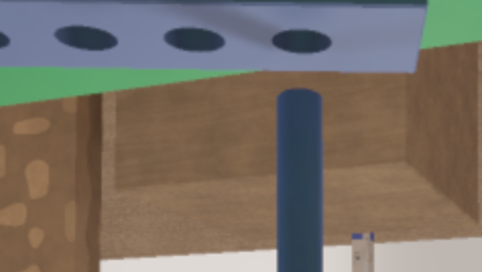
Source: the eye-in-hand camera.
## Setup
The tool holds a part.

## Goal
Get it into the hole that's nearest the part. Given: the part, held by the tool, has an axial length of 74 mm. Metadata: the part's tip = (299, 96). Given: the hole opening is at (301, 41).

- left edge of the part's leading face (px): (276, 95)
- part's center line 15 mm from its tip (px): (299, 186)
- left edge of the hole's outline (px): (271, 40)
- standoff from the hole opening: 8 mm
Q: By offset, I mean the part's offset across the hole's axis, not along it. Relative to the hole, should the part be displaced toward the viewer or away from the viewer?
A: Toward the viewer
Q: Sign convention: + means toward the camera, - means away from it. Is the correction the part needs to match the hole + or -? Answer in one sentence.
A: The correction is +.
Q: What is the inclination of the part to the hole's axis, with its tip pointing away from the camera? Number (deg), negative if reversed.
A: +2
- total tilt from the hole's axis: 3 degrees
